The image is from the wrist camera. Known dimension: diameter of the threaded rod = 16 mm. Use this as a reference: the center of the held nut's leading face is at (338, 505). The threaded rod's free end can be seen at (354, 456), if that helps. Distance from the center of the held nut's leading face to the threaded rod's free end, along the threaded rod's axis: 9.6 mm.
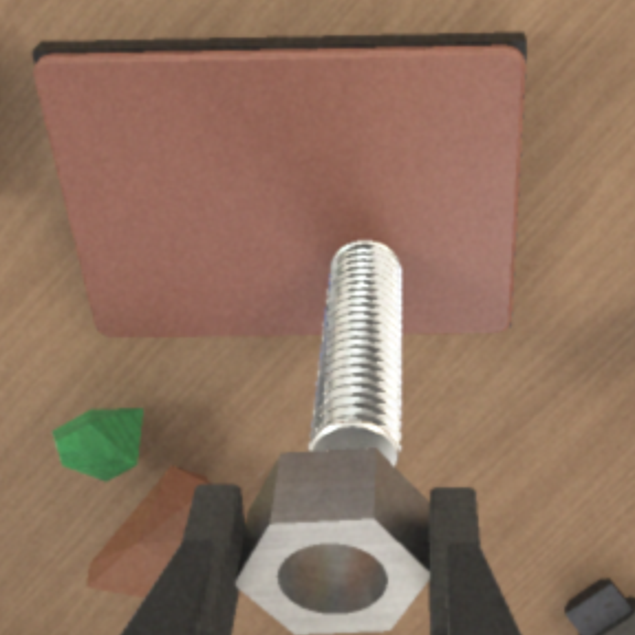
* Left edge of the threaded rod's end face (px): (311, 454)
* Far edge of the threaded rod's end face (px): (351, 486)
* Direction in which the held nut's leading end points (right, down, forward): [0.01, -0.50, 0.87]
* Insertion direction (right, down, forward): [0.01, -0.50, 0.87]
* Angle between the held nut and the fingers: 0°
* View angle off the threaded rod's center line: 47°
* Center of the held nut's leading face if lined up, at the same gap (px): (351, 502)
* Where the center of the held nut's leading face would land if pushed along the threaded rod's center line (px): (341, 459)
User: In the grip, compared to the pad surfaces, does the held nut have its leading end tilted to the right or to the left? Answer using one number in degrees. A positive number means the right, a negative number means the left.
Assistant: 0
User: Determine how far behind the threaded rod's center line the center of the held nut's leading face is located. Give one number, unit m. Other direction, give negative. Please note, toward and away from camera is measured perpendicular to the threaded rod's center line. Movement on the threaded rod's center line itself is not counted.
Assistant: 0.0009
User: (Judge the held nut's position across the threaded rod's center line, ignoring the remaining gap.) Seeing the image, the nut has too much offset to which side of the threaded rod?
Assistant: The left
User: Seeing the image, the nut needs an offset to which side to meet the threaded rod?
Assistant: The right
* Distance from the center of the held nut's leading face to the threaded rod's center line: 0.0022 m
